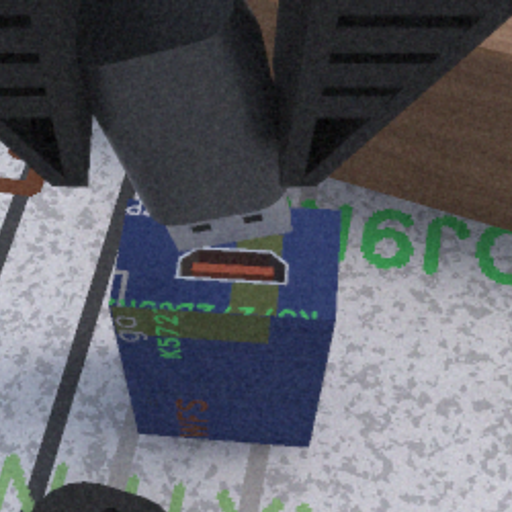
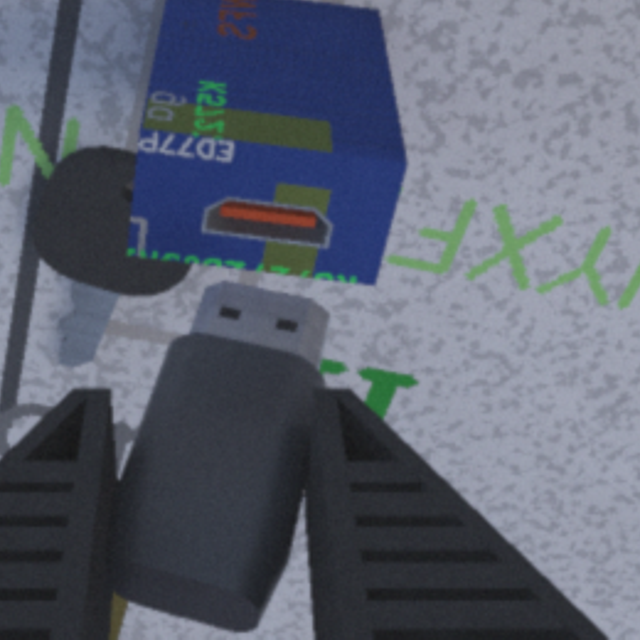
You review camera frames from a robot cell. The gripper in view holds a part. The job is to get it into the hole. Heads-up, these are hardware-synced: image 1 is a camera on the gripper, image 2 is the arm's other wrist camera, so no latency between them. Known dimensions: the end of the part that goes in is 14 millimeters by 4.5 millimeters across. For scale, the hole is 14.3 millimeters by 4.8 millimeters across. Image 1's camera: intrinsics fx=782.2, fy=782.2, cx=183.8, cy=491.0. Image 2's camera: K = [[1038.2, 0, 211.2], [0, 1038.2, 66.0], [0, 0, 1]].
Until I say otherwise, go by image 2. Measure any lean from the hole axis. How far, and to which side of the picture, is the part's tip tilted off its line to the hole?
13° to the right
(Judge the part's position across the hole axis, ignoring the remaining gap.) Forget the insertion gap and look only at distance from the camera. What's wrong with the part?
Too far from the camera.
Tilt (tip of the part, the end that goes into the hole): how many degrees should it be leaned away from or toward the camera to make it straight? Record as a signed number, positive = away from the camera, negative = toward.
9°
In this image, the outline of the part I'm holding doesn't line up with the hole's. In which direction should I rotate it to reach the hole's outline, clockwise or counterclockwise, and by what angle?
Clockwise, 7°.
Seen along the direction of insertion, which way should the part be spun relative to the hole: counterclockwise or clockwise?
It should be spun clockwise.
